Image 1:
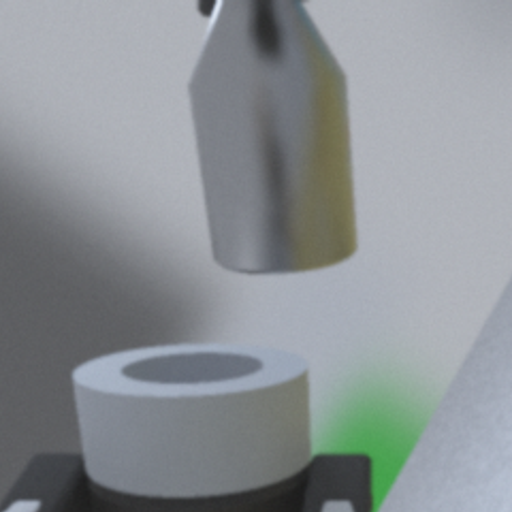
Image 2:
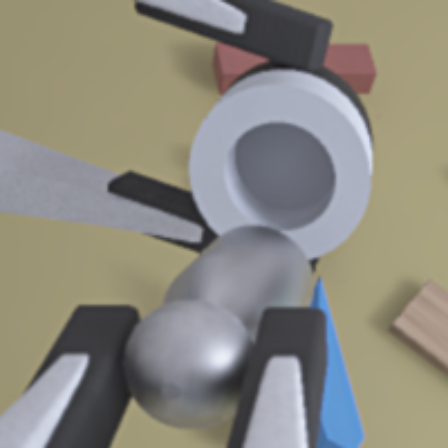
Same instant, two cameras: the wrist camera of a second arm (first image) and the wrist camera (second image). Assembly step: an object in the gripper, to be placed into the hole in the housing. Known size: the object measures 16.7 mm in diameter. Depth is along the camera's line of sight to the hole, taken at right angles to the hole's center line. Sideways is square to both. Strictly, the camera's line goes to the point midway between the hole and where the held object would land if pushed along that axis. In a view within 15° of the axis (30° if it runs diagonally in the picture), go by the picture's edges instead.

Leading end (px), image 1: [286, 256]
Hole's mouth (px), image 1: [193, 367]
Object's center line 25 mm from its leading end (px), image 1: [259, 6]
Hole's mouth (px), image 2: [280, 177]
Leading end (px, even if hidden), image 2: [258, 279]
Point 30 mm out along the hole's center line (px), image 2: [256, 246]
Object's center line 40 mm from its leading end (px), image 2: [170, 391]
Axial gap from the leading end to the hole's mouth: 12.8 mm
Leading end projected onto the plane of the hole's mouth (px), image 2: [268, 249]
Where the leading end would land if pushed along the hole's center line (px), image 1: [291, 365]
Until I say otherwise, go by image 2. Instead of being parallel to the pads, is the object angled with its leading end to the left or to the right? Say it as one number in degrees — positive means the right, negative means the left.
5
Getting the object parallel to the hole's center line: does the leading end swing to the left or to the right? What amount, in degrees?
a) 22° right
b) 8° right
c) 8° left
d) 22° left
c
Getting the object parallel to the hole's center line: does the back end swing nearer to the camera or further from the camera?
Further
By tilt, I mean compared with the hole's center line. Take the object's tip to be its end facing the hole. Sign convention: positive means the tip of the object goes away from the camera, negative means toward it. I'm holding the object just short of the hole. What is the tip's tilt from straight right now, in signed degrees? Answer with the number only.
2
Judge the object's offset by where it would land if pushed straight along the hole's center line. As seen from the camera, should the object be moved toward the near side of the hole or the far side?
near
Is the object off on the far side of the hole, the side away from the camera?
Yes
